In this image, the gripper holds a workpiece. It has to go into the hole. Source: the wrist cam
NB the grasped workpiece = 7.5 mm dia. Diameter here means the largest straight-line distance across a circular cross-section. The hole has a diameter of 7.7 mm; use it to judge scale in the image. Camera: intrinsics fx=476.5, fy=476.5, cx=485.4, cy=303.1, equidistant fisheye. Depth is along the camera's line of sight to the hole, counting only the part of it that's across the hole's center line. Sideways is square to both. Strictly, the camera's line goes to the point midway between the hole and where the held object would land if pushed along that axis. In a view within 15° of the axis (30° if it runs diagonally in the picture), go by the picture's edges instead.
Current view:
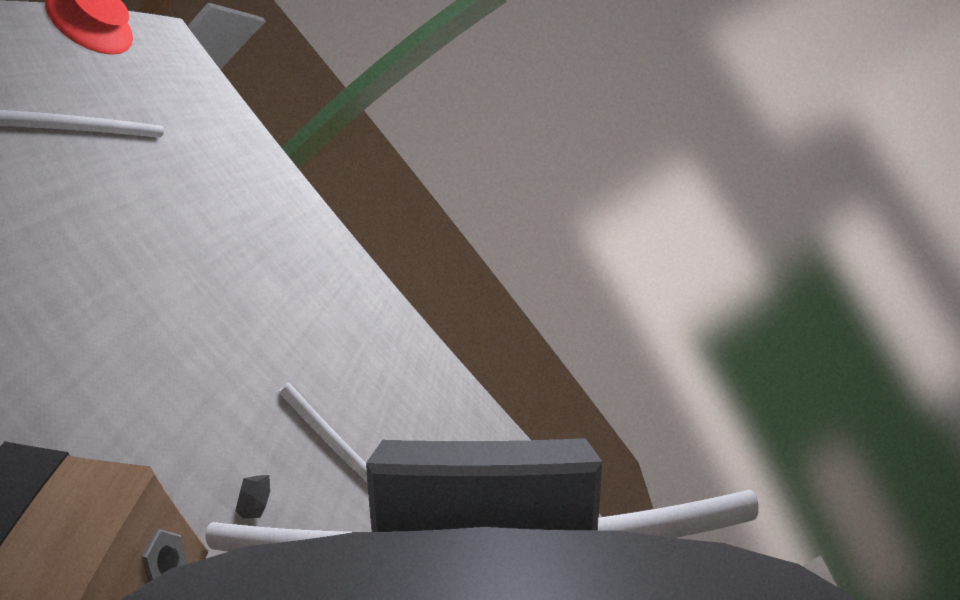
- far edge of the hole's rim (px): (178, 563)
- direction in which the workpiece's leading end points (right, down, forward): [-0.99, 0.11, 0.06]
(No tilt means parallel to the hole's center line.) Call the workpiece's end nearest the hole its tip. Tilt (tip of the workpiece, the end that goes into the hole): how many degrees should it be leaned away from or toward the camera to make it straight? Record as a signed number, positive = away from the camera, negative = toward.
-2°
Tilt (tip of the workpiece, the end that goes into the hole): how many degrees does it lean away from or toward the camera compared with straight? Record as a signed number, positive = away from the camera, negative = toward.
2°
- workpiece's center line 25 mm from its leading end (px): (294, 544)
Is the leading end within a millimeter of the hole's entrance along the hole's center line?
yes
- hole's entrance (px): (168, 562)
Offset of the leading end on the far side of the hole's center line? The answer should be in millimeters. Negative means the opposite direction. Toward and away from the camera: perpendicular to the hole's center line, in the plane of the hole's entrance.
17.8
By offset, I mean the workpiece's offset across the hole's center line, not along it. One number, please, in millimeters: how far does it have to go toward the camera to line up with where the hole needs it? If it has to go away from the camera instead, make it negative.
+17.8 mm
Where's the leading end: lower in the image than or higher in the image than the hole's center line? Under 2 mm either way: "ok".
higher
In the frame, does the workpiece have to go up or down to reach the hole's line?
It has to go down in the frame.
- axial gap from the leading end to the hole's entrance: 0.3 mm
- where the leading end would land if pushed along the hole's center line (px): (213, 535)
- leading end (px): (213, 535)
